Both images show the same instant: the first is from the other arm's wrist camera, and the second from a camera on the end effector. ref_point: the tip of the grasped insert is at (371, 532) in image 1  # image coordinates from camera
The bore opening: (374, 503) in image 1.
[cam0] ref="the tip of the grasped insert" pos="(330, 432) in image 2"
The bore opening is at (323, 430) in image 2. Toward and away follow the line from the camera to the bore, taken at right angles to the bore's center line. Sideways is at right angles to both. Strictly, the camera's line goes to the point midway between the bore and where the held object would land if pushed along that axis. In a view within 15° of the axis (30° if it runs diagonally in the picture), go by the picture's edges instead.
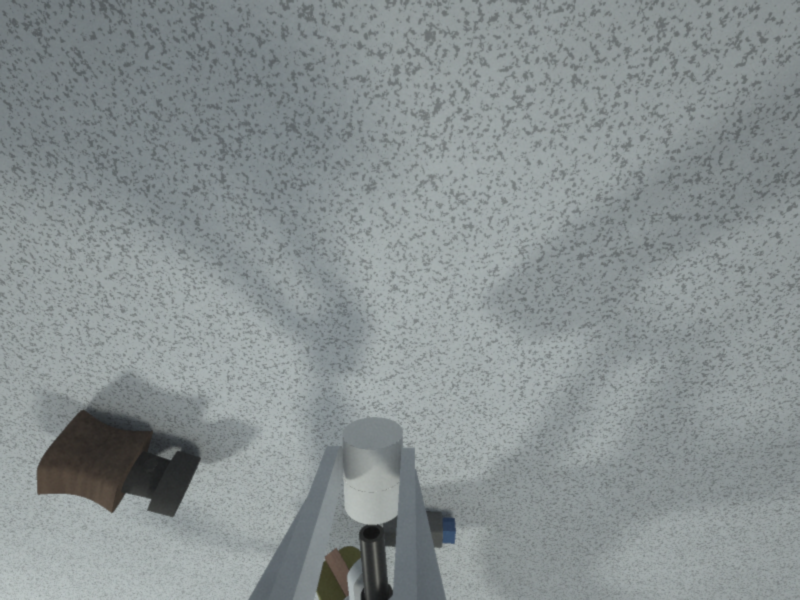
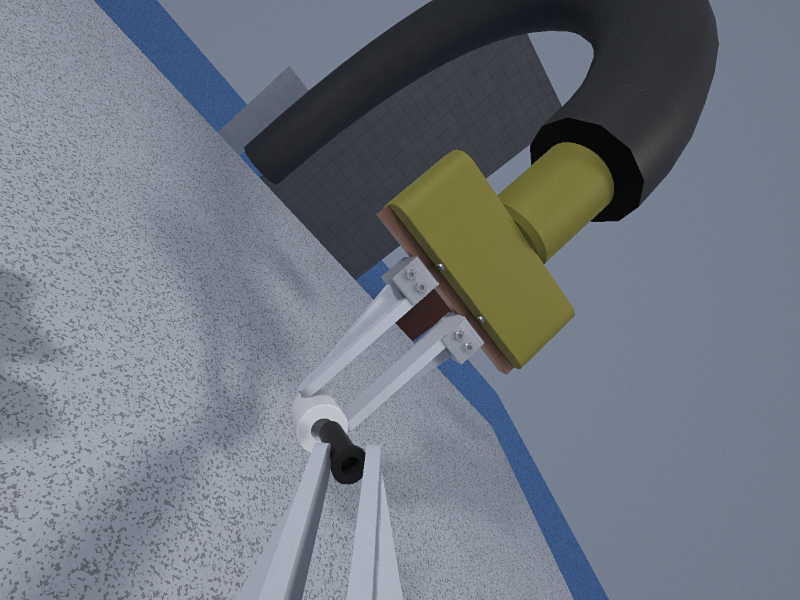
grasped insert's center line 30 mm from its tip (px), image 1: (377, 598)
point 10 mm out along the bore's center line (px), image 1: (374, 525)
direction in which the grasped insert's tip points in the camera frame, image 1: [-0.06, -0.98, -0.19]
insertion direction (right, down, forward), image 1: [0.00, -0.98, -0.21]
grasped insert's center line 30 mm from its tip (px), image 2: (350, 465)
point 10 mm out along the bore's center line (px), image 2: (326, 438)
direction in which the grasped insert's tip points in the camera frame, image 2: [-0.38, -0.07, 0.92]
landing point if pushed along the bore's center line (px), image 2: (326, 424)
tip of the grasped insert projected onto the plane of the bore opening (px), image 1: (370, 508)

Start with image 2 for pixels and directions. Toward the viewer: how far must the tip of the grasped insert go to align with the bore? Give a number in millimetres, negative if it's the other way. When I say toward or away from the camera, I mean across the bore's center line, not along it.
-1.6

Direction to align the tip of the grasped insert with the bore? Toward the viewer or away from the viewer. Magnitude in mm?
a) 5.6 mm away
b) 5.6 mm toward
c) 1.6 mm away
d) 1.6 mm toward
c

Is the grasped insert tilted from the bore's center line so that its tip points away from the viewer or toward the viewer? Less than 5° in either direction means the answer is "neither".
neither

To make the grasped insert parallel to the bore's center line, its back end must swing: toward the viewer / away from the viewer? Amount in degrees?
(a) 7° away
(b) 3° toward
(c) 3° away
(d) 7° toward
b

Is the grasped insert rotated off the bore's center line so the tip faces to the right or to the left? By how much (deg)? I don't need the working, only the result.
left, 2°
